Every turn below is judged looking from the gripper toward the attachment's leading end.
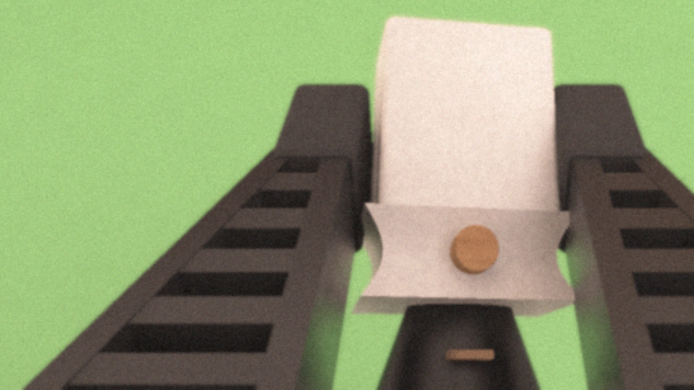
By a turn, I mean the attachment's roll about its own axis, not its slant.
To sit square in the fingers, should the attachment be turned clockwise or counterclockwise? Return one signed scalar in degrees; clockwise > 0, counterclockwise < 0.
-10
